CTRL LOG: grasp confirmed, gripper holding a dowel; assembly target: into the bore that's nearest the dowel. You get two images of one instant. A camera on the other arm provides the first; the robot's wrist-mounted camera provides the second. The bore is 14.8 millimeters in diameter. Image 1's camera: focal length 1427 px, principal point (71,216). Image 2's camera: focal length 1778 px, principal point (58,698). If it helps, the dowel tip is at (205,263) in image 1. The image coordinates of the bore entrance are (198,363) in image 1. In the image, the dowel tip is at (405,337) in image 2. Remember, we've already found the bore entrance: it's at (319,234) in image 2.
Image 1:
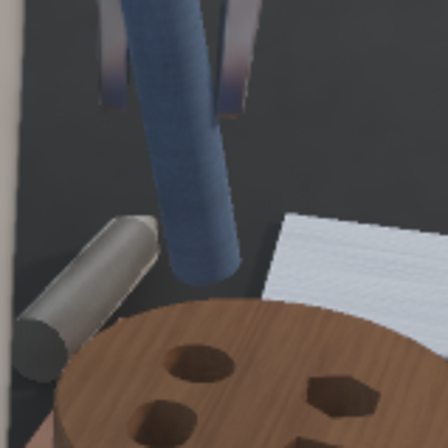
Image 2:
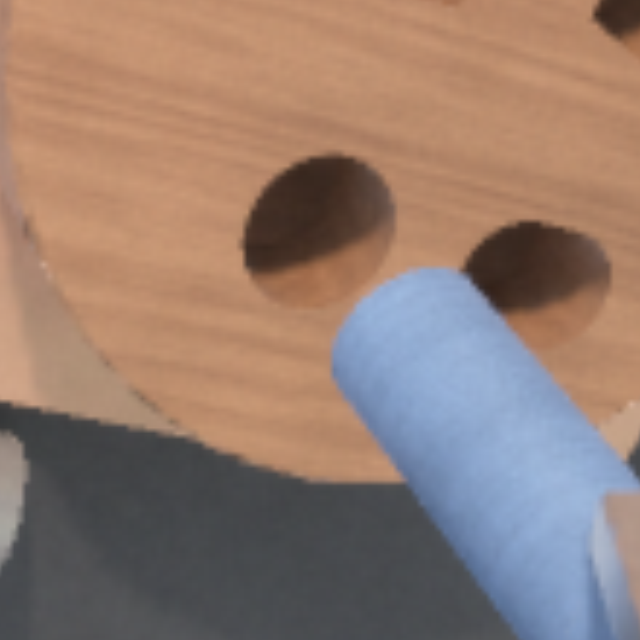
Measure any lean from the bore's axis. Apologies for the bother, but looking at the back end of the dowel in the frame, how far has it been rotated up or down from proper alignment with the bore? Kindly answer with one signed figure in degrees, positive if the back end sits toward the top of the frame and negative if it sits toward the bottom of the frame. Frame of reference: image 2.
-12.5°
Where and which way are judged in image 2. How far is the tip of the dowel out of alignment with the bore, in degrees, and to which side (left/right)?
8.5 degrees, left
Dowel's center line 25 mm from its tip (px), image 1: (186,154)
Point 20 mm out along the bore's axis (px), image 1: (205,275)
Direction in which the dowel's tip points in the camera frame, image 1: [0.19, 0.82, 0.54]
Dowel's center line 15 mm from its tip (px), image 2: (495,452)
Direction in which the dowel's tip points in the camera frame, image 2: [-0.34, -0.71, 0.61]
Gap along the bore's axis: 22.4 mm
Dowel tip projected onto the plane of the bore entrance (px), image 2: (317,235)
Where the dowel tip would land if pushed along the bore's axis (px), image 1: (197,362)
